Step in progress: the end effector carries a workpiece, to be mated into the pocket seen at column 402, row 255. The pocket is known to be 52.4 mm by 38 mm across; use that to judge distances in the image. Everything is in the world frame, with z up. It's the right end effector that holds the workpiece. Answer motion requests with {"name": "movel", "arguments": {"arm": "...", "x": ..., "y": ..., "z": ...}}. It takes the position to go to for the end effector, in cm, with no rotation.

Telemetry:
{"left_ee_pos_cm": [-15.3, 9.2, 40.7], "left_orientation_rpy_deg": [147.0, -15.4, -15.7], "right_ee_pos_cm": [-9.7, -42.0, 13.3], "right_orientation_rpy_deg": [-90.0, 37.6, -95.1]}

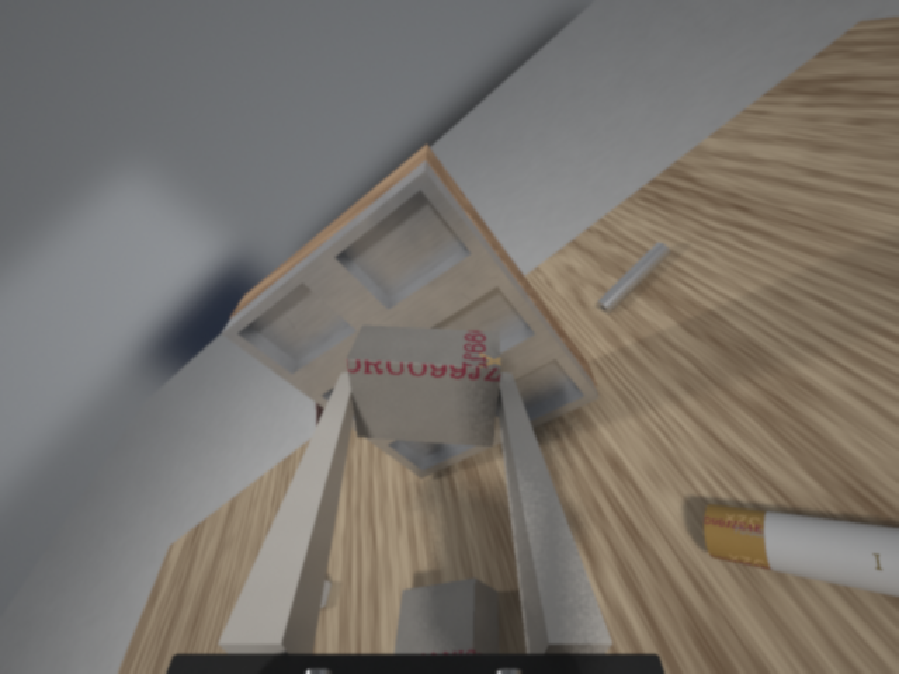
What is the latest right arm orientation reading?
[-90.0, 37.6, -95.1]
